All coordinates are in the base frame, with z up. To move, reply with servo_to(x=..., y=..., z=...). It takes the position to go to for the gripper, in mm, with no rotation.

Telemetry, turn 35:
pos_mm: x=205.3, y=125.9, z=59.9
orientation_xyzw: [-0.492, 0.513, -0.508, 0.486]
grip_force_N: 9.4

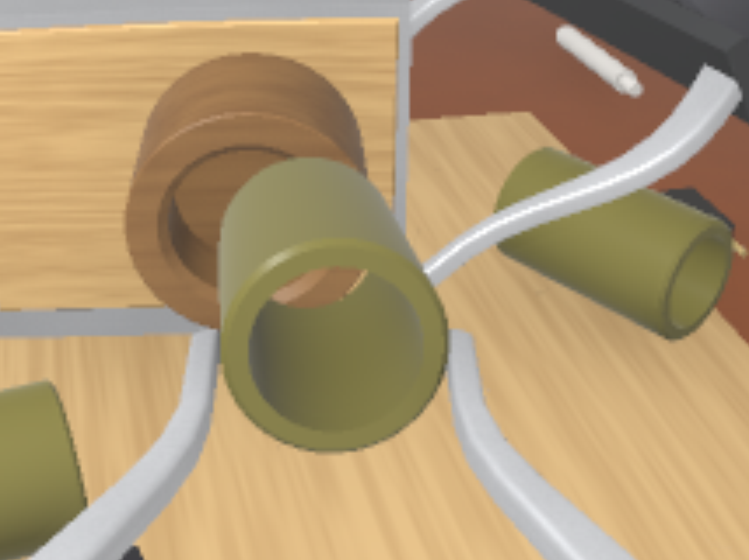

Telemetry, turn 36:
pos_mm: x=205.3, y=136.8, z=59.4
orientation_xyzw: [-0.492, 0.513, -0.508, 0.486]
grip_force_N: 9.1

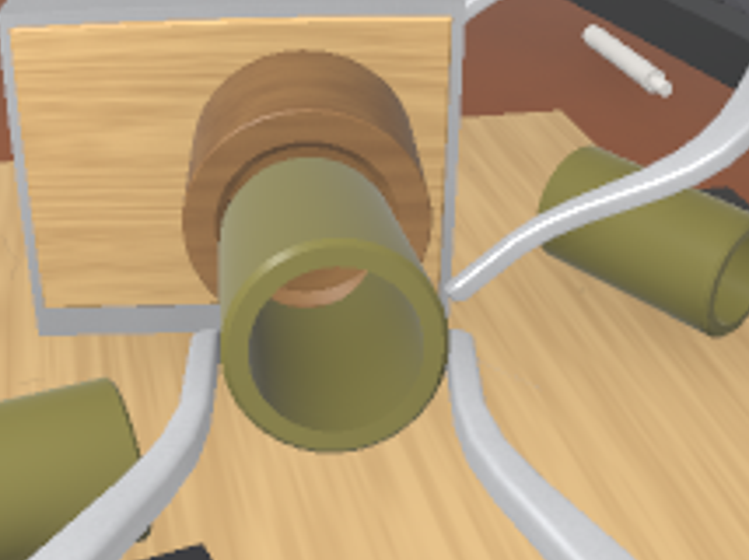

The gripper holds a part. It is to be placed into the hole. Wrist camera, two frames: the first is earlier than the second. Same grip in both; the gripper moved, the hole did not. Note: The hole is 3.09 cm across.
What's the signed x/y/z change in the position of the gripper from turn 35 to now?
x=0.0, y=10.9, z=-0.5

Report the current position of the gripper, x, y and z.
x=205.3, y=136.8, z=59.4

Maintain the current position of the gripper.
servo_to(x=205.3, y=136.8, z=59.4)

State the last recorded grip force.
9.1 N
